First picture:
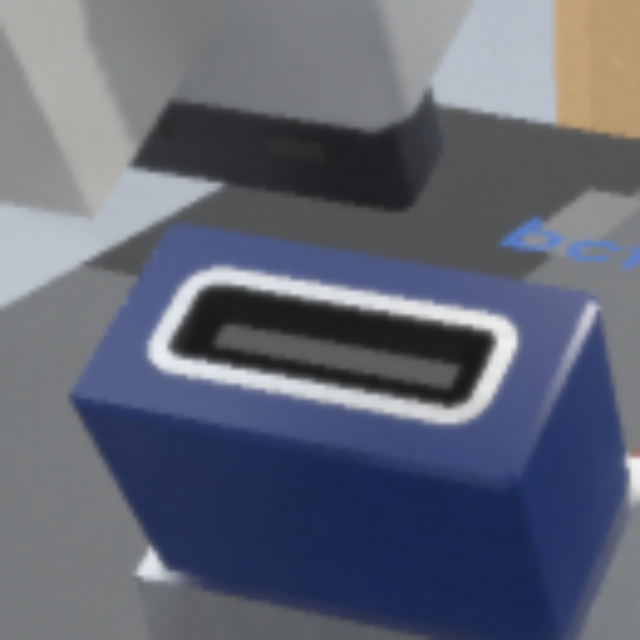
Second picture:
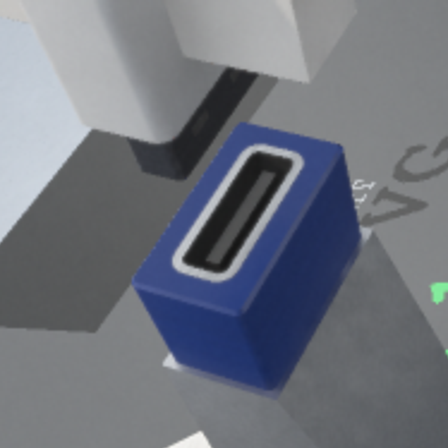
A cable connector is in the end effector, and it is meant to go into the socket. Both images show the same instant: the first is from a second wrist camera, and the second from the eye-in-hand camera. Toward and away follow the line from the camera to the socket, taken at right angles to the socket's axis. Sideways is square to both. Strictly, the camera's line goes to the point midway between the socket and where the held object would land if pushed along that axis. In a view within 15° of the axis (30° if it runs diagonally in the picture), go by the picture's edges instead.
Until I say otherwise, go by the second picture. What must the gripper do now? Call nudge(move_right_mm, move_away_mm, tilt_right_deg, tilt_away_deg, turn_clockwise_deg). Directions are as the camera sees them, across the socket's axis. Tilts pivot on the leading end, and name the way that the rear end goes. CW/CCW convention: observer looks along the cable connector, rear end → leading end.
nudge(0.0, -0.1, 0, 0, 0)

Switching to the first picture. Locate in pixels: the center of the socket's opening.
(331, 344)

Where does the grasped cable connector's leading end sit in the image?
(263, 151)

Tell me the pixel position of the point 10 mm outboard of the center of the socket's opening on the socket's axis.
(272, 183)

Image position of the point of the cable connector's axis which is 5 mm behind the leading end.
(228, 54)

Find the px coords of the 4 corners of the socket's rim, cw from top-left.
(204, 279), (503, 332), (465, 412), (161, 355)

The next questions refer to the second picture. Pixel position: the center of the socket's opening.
(239, 210)

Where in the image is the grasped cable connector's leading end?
(204, 116)

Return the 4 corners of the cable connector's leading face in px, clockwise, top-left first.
(222, 54), (268, 64), (185, 184), (137, 172)

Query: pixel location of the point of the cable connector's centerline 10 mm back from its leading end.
(168, 16)

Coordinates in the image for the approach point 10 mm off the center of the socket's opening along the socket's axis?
(210, 132)

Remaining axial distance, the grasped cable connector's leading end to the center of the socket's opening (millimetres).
11.7 mm

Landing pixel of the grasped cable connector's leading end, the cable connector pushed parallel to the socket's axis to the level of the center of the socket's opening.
(239, 209)

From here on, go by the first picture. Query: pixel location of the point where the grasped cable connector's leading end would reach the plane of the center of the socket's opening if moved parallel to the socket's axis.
(333, 343)
